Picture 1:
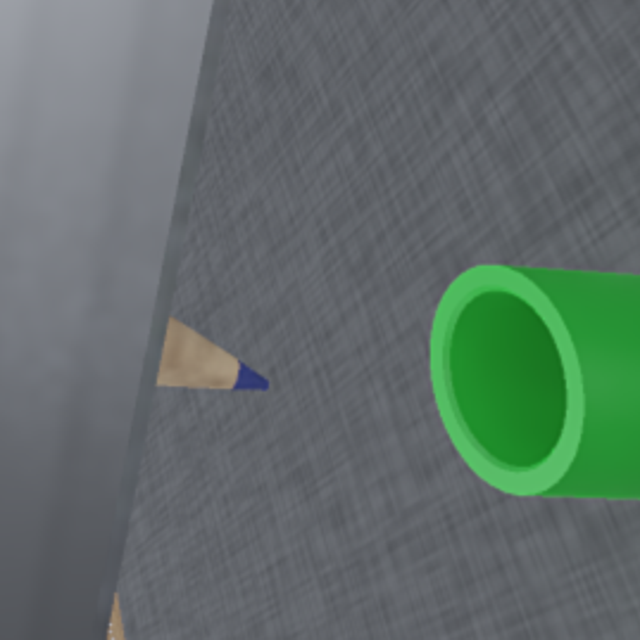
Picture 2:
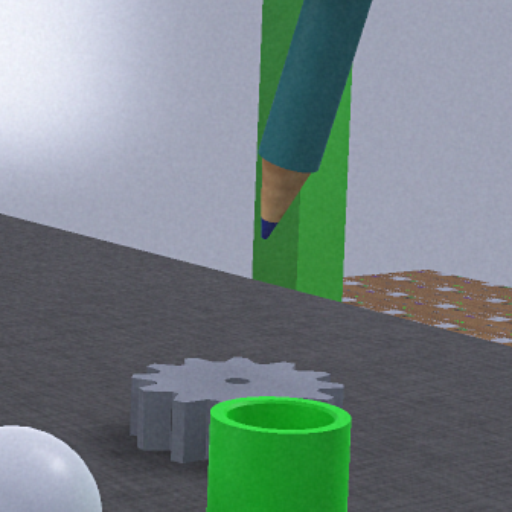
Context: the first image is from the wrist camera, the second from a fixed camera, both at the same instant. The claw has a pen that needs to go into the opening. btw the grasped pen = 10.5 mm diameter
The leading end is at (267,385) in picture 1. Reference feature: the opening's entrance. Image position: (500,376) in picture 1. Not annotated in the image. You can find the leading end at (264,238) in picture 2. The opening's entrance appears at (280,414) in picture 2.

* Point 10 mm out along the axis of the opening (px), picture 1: (417,371)
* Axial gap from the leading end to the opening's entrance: 30 mm
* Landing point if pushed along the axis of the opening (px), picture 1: (525,398)
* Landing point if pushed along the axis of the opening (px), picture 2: (257,411)
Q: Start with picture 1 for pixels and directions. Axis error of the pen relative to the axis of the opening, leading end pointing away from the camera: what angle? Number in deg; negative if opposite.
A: -11
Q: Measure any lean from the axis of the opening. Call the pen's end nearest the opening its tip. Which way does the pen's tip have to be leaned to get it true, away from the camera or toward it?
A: Away
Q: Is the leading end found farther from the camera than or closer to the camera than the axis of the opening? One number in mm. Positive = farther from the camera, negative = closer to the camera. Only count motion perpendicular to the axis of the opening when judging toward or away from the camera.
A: -3
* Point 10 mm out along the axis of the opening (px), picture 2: (282,355)
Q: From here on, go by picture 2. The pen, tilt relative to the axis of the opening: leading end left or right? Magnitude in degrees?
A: 14° left
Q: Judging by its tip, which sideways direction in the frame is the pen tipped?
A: Left
